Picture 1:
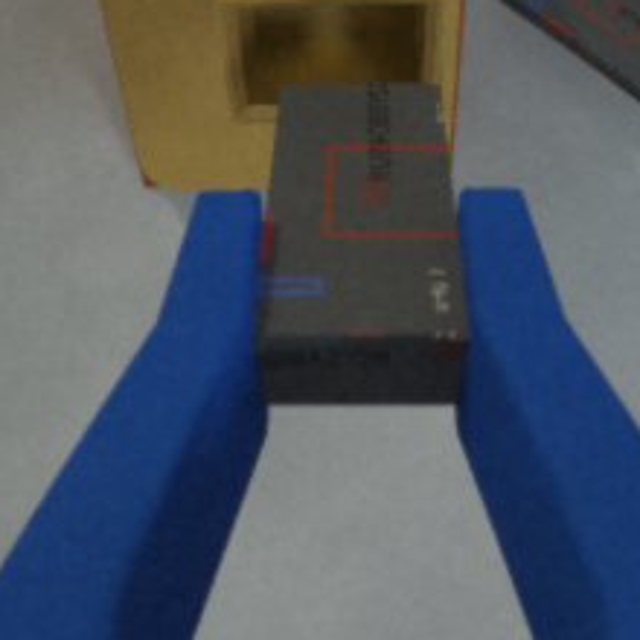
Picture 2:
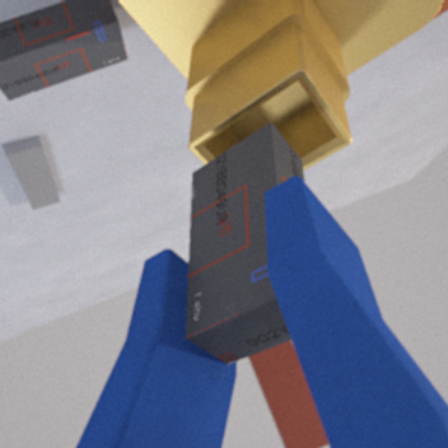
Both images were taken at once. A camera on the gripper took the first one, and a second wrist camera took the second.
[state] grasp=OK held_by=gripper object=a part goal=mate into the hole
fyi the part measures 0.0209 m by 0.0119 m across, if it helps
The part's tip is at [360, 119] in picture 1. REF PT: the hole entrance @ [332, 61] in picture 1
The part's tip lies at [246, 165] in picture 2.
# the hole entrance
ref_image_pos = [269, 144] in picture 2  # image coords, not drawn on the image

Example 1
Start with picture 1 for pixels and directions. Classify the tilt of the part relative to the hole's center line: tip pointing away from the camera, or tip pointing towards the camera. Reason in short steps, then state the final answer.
Tip at [360, 119]
30 mm back along its center line: [361, 276]
If it were straight, that would be at [363, 284]
The difference has a component of 7.6 px towards the camera
At about 5.92 px/mm, that's 7.6 / 5.92 = 1.3 mm
Its rear end leans asin(1.3 / 30) = 2° that way, so its tip points away from the camera
Final answer: Away
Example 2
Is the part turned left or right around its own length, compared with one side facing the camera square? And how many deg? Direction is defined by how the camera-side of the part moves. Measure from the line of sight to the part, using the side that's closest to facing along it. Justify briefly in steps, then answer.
Across its tip, its midline runs from [284, 120] to [437, 119]
Square to the camera, that would run from [284, 119] to [437, 119]
So it's rolled about 0°
Final answer: 0°
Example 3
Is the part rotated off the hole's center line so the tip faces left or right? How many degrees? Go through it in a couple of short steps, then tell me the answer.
Tip at [360, 119]
30 mm back along its center line: [361, 276]
If it were straight, that would be at [363, 284]
The difference has a component of 2.1 px left
At about 8.96 px/mm, that's 2.1 / 8.96 = 0.2 mm
Its rear end leans asin(0.2 / 30) = 0° that way
Final answer: 0°
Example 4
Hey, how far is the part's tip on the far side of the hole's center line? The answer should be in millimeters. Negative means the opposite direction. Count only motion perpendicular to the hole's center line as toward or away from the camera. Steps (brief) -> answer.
Picture 1: tip at [360, 119], hole at [332, 61]
Picture 2: tip at [246, 165], hole at [269, 144]
Let g be the gap along the axis, d the offset away from picture 1's camera, and s the offset to the right in picture 1
s ≈ 4.0 mm
In picture 1 it looks 7.7 mm out along the axis: 0.56 g + 0.83 d - 0.02 s = 7.7
In picture 2 it looks 4.0 mm out along the axis: 0.58 g - 0.7 d + 0.41 s = 4.0
Solving: g = 8.5 mm, d = 3.7 mm
Final answer: 3.7
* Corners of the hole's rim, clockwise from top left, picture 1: [234, 14], [426, 10], [422, 108], [246, 111]
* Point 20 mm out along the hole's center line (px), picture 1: [329, 152]
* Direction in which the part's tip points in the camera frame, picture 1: [0.02, -0.77, 0.64]
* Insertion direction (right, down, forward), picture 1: [0.01, -0.79, 0.61]
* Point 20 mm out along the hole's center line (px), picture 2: [272, 203]
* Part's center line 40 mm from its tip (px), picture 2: [254, 316]
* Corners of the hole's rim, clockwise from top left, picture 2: [202, 148], [298, 84], [338, 141], [245, 194]
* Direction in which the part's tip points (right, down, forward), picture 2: [-0.02, -0.81, 0.58]
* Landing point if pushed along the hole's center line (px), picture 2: [246, 142]
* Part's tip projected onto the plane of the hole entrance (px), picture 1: [359, 82]
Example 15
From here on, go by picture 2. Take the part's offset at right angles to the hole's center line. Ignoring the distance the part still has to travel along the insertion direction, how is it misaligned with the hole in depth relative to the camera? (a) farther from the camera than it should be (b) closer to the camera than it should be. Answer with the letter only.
b
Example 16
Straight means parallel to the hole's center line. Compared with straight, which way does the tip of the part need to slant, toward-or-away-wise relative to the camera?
Away from the camera
